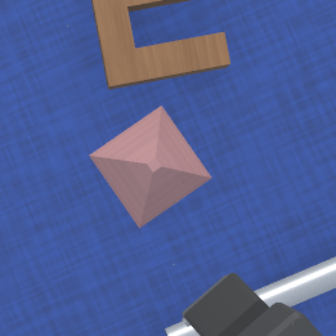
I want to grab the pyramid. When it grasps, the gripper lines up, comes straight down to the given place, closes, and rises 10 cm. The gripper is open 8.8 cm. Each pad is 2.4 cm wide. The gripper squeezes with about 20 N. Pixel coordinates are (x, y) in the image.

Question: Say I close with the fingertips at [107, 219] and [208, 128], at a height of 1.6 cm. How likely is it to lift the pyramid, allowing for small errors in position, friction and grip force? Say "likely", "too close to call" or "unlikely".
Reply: unlikely
